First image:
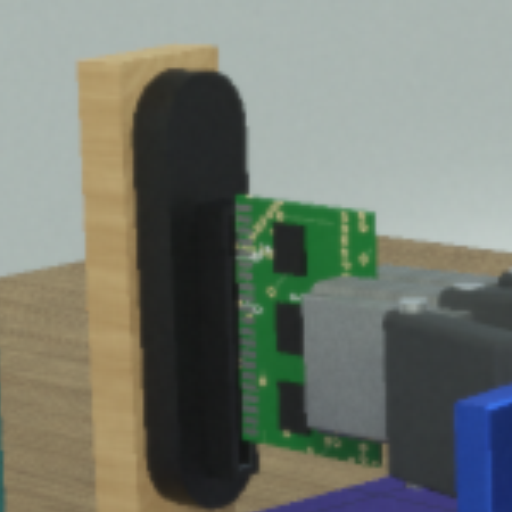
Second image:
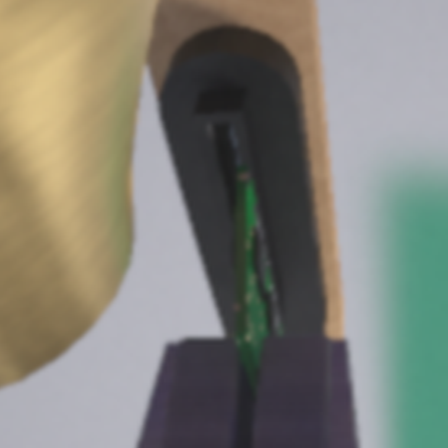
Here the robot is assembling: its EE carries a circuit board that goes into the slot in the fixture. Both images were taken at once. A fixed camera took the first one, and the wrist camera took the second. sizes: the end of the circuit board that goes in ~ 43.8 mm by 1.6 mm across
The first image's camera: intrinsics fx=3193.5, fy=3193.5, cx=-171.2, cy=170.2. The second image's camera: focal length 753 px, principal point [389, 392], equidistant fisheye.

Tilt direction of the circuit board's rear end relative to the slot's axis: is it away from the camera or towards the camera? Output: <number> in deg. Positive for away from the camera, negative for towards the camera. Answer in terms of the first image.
-6

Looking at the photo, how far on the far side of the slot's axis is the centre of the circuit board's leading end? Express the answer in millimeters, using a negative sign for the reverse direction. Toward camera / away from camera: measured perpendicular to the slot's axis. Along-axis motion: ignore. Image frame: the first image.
-4.0

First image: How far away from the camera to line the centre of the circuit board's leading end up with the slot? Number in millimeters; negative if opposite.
4.0

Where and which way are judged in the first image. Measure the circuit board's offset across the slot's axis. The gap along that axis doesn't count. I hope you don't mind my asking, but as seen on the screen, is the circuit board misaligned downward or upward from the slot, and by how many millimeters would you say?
Upward, 4.2 mm

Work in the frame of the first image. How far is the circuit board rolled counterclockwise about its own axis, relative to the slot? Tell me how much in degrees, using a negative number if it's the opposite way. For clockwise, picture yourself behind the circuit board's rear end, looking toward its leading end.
0

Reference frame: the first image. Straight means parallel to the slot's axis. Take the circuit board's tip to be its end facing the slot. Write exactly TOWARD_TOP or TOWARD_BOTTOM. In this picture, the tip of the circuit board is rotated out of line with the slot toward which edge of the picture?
TOWARD_TOP

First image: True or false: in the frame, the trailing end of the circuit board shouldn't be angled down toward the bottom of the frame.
True
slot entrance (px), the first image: [241, 341]
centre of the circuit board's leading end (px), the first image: [241, 317]
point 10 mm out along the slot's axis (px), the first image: [285, 347]
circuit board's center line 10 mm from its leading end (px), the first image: [282, 324]
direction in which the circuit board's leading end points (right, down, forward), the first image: [-0.61, -0.09, 0.79]
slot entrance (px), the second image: [243, 230]
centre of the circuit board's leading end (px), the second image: [262, 262]
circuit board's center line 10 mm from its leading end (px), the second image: [263, 307]
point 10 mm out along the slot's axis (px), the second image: [236, 276]
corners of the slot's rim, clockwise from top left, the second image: [210, 126], [229, 124], [269, 313], [255, 313]
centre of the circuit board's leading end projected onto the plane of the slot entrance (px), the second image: [263, 250]
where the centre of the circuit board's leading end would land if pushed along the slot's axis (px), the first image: [230, 316]

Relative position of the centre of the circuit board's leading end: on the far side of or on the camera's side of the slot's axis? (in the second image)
far side

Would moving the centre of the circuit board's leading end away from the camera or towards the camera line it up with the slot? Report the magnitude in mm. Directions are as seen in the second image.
towards, 4.3 mm
